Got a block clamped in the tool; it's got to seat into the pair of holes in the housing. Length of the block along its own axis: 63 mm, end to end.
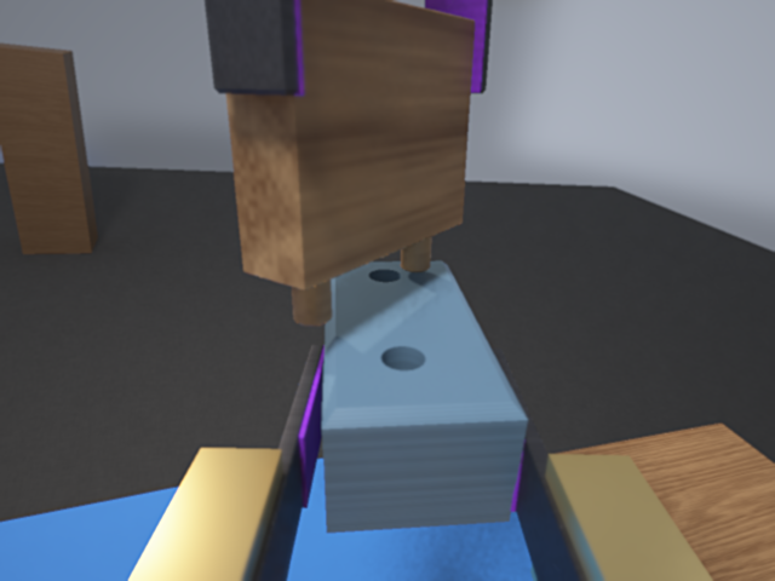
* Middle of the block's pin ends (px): (370, 290)
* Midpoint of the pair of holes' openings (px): (392, 310)
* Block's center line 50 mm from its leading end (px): (370, 73)
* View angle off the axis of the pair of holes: 62 degrees
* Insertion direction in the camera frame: [-0.02, 0.90, 0.43]
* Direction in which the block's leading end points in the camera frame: [-0.01, 0.93, 0.37]
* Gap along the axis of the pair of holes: 3 mm
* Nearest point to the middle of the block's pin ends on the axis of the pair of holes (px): (393, 301)
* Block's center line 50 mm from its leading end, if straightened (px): (372, 73)
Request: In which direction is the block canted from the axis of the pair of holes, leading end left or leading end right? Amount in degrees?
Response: Right, 1 degree
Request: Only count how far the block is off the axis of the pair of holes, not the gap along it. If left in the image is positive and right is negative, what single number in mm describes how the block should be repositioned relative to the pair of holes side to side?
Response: -6 mm
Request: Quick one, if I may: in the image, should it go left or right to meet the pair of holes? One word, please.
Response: right
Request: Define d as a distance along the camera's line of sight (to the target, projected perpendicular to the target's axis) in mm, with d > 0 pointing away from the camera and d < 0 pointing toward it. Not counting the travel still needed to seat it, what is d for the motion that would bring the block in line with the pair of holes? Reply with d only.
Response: -6
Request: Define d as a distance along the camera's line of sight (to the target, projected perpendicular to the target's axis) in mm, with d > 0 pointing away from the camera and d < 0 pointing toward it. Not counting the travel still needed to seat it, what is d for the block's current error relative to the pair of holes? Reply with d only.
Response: 6
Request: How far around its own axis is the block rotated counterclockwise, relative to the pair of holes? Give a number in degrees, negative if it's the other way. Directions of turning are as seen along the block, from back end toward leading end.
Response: -41
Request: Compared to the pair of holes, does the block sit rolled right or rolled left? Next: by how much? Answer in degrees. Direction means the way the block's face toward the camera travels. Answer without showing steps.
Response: Left, 41 degrees
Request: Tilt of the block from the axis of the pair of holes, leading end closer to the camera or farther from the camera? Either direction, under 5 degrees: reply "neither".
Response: neither
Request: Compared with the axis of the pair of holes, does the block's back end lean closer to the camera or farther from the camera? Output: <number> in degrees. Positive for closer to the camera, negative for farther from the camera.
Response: -4
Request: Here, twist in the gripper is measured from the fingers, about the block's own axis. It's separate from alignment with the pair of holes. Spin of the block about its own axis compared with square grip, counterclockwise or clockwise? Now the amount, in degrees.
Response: 0 degrees
